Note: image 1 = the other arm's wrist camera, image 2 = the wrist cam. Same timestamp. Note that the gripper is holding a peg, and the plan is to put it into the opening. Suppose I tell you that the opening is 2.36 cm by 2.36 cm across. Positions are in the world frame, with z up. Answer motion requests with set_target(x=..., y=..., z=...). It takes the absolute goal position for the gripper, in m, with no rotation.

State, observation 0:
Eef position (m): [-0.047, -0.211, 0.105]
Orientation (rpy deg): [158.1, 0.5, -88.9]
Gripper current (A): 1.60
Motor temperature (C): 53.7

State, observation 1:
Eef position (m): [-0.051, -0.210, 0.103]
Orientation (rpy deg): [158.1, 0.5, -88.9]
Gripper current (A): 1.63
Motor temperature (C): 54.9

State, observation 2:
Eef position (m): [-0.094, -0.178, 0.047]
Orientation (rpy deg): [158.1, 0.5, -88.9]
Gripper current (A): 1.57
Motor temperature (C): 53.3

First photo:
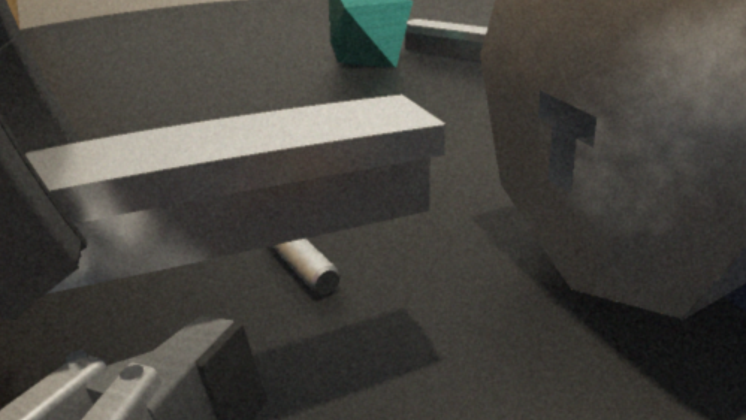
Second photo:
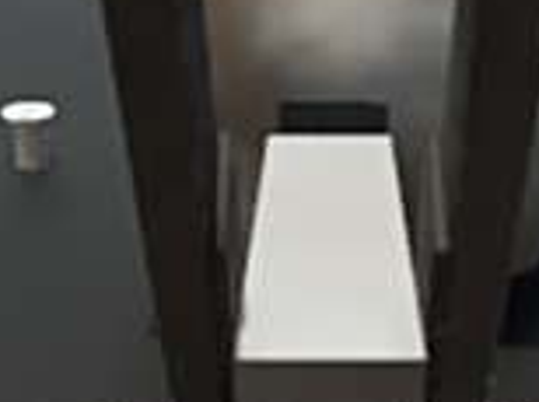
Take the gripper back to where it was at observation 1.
set_target(x=-0.051, y=-0.210, z=0.103)
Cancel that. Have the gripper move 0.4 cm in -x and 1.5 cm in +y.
set_target(x=-0.098, y=-0.163, z=0.047)
